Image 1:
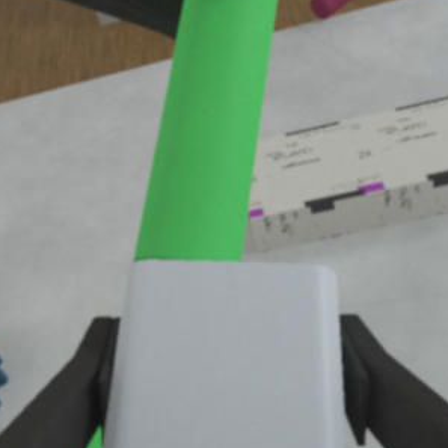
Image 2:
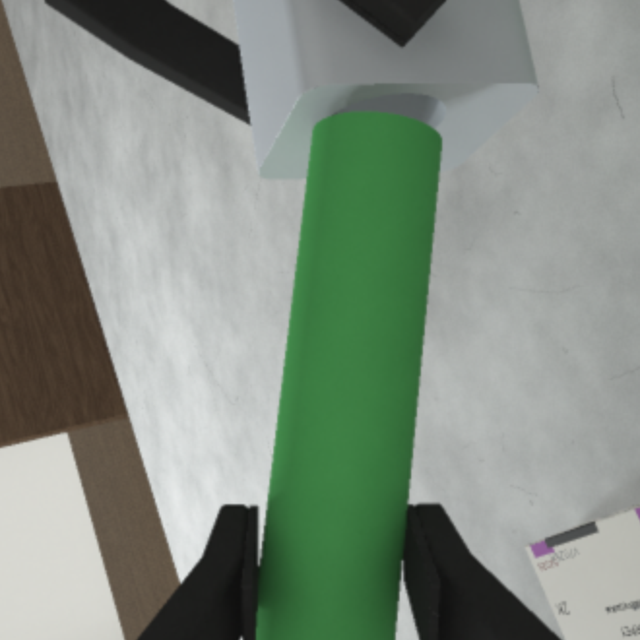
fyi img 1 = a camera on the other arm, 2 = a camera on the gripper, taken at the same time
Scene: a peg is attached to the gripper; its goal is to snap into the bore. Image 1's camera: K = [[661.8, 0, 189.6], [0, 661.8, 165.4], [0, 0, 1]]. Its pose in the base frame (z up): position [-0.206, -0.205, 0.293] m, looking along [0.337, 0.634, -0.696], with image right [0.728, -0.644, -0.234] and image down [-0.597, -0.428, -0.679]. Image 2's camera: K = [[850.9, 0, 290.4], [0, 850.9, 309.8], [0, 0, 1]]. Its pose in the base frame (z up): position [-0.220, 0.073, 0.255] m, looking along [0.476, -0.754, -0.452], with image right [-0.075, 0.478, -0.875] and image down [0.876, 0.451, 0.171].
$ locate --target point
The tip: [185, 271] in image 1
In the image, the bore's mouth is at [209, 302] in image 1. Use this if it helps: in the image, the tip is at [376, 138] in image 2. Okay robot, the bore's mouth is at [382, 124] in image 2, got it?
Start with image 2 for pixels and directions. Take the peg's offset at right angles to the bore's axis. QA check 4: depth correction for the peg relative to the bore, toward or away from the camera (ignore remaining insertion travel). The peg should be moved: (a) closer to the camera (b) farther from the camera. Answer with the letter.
b

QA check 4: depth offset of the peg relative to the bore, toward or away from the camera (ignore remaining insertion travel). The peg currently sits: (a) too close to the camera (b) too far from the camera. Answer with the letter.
a

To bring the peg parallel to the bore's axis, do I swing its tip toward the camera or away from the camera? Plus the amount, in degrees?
0.0°

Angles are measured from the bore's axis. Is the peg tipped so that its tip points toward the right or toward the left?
Its tip points toward the right.

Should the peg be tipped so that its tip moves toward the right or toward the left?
Its tip should move toward the left.
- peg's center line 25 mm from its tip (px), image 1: [198, 192]
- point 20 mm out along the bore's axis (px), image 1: [213, 242]
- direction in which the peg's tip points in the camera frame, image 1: [-0.16, 0.92, -0.35]
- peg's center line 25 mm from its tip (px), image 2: [366, 236]
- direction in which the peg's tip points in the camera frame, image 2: [0.12, -0.98, 0.17]
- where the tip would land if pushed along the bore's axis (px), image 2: [372, 111]
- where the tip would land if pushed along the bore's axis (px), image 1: [183, 293]

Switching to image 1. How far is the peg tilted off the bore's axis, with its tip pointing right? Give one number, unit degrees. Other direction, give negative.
-4.7

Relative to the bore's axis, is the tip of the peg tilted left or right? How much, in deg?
left, 4.7°
